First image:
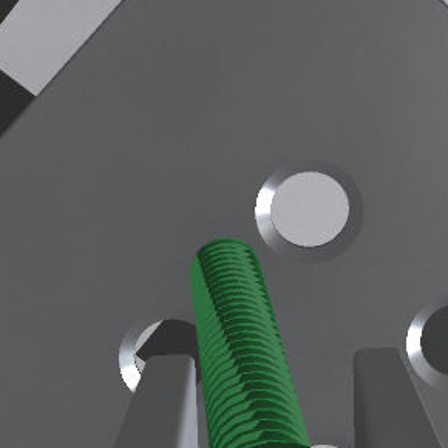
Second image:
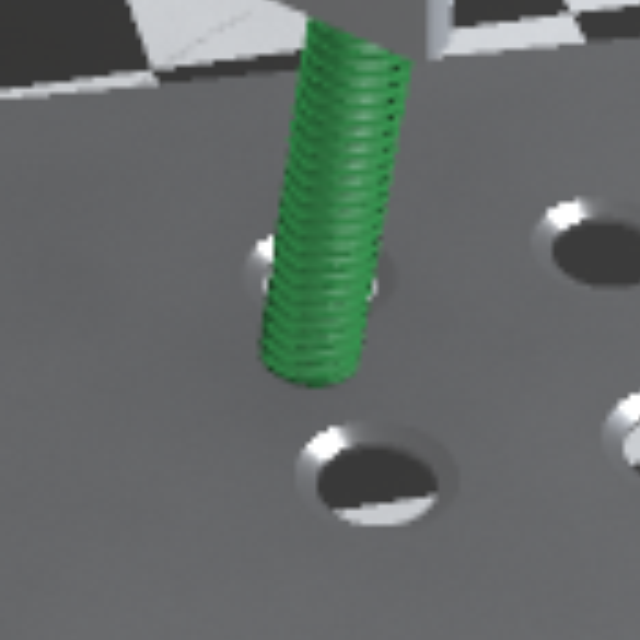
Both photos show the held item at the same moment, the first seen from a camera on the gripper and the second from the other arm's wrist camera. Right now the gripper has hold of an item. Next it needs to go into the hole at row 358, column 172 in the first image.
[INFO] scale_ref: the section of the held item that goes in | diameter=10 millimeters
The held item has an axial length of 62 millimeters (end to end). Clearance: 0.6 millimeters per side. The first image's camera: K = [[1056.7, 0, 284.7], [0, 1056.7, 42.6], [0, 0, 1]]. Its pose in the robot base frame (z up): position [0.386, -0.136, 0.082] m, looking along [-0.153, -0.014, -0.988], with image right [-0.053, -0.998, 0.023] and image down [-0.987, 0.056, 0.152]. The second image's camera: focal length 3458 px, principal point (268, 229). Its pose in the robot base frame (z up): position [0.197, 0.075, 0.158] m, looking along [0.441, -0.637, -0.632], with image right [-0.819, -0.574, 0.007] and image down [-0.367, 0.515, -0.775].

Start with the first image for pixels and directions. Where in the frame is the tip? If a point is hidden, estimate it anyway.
(225, 269)
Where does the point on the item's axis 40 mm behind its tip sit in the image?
(256, 432)
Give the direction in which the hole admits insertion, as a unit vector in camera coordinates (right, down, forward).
[-0.02, -0.15, 0.99]
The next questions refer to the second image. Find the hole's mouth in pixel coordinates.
(377, 476)
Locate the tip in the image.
(308, 357)
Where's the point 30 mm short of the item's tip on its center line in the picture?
(350, 94)
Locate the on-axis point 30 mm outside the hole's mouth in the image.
(386, 221)
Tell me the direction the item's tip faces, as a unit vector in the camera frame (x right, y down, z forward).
[-0.12, 0.80, 0.59]
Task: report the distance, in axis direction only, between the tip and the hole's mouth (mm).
1.7 mm
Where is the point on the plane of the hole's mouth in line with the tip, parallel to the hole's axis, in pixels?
(308, 371)
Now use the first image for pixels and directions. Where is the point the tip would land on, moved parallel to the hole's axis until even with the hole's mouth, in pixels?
(225, 265)
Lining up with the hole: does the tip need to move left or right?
Left
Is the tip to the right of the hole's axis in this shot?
Yes
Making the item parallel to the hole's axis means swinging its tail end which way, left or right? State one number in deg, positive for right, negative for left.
-7
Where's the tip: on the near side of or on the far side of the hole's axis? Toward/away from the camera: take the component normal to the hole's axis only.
Near side
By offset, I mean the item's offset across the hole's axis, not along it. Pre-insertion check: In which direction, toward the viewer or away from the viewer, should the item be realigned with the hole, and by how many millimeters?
Away from the viewer, 14.8 mm
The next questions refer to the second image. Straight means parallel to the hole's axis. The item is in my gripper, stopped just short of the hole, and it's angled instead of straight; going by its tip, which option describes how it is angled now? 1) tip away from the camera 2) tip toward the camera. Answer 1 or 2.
2
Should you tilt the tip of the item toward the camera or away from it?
away
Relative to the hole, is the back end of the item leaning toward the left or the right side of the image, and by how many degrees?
Toward the right side, 6 degrees
